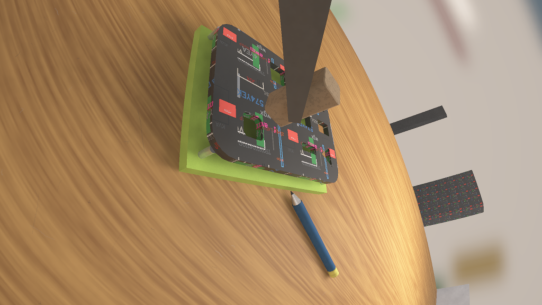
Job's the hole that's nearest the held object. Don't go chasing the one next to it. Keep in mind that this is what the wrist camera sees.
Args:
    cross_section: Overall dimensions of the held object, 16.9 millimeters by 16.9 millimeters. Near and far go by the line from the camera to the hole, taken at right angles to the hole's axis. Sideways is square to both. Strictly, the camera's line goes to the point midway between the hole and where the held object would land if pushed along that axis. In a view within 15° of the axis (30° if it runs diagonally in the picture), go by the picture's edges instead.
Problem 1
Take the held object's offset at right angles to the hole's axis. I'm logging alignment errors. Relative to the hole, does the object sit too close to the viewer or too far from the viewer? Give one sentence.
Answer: It sits too close to the viewer.

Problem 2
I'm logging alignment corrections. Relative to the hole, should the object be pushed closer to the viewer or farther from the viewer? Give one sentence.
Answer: It should be pushed farther from the viewer.

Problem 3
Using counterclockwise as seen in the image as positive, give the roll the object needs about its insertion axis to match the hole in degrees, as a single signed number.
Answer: 23

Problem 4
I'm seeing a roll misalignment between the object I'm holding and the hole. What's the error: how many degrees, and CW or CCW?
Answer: 23° CW

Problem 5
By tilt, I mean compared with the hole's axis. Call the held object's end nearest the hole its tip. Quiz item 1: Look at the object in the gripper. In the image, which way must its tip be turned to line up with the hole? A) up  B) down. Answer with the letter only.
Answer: B

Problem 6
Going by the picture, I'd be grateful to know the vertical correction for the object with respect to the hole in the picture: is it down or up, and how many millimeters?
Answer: Down, 3.0 mm

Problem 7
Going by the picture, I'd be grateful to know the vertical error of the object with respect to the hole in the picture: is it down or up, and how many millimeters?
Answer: Up, 3.0 mm
